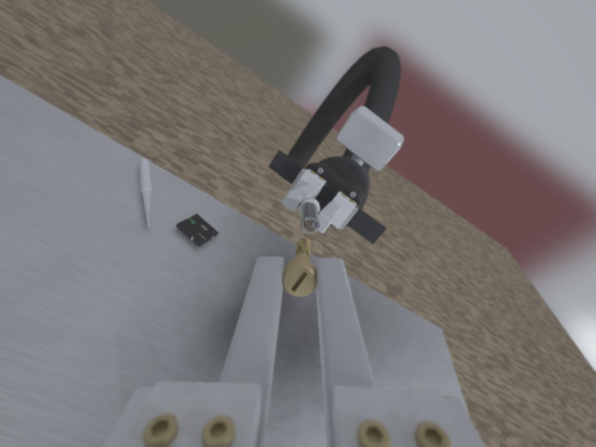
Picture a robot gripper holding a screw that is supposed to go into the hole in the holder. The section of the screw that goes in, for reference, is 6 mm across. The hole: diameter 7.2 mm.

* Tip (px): (304, 243)
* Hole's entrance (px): (310, 225)
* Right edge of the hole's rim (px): (317, 225)
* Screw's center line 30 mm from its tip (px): (300, 270)
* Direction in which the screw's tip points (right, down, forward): [0.06, -0.24, 0.97]
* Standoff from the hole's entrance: 22 mm
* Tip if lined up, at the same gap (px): (311, 244)
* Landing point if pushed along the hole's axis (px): (304, 225)
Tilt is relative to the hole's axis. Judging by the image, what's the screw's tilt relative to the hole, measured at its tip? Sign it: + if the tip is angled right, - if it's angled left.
2°
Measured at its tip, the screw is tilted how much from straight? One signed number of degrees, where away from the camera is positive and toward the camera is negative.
+8°
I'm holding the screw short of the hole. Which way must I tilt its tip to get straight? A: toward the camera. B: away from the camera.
A
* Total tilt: 8°
